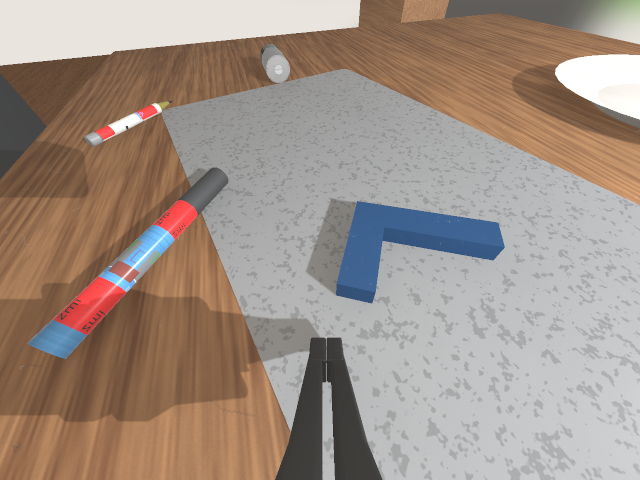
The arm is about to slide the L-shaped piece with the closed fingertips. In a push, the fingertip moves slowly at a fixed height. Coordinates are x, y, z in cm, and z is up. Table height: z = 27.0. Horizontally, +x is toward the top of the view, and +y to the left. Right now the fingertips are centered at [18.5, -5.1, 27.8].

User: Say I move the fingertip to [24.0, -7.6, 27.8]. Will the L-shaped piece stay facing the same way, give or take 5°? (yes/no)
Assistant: no

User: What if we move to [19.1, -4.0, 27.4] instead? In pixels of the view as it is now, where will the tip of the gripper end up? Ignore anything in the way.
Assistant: [302, 337]

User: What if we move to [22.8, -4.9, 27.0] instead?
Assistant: [322, 275]

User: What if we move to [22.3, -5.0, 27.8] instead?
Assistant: [323, 275]

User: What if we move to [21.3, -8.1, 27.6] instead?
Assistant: [383, 294]

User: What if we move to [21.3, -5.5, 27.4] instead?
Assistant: [333, 295]
